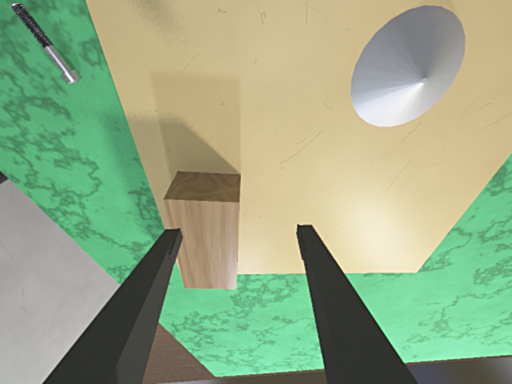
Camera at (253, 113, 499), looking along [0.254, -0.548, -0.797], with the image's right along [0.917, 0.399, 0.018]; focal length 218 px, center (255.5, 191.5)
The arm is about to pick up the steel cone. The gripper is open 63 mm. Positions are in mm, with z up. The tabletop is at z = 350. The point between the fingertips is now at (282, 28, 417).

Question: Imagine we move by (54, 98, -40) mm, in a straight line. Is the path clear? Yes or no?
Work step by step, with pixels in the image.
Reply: Path of the gripper's tip: (239, 230) to (408, 78)
Height above the table: 67 mm to 27 mm
Nothing is in the way.
Answer: Yes

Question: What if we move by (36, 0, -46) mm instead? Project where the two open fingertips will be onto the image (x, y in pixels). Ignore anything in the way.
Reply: (244, 199) and (327, 196)

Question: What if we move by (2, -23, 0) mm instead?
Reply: (177, 257) and (280, 254)
